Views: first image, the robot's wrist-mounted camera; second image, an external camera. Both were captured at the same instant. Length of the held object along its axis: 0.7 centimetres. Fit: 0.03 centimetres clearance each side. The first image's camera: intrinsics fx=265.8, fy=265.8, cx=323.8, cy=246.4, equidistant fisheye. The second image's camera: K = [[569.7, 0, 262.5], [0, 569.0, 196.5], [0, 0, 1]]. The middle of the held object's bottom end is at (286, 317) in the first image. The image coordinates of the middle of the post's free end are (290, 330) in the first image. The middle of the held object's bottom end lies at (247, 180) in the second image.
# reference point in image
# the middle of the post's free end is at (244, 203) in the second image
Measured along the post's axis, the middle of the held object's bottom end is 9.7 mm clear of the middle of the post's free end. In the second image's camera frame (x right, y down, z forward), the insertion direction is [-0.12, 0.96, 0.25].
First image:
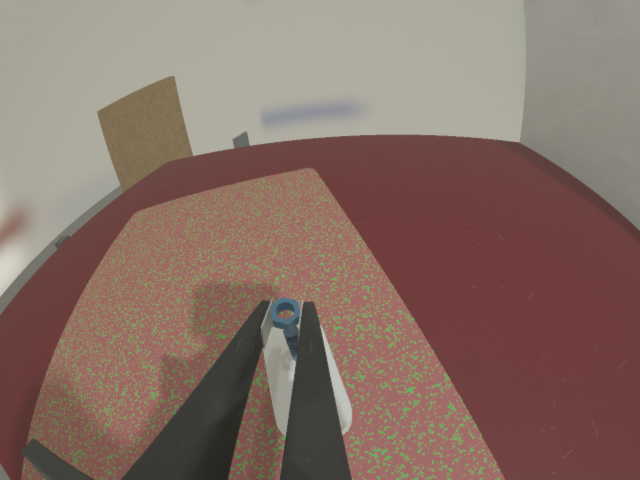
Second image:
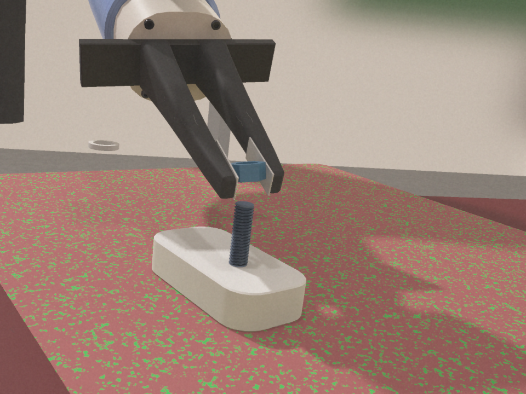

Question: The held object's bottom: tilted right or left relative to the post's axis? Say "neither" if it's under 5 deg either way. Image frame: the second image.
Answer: Right
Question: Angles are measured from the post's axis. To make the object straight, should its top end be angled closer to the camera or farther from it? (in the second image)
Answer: It should be angled closer to the camera.
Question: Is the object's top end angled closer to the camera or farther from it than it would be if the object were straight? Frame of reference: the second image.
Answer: It's angled farther from the camera.
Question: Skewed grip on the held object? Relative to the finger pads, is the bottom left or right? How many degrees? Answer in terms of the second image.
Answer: 0 deg
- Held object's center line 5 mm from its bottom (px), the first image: (285, 312)
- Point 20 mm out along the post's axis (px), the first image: (282, 303)
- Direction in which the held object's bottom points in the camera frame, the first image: [-0.01, 0.71, 0.70]
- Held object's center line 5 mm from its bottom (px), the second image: (247, 167)
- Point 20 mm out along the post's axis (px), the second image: (250, 154)
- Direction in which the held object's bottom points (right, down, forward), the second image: [0.05, 0.99, 0.16]
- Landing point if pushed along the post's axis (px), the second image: (245, 203)
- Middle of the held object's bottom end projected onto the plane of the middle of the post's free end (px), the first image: (290, 330)
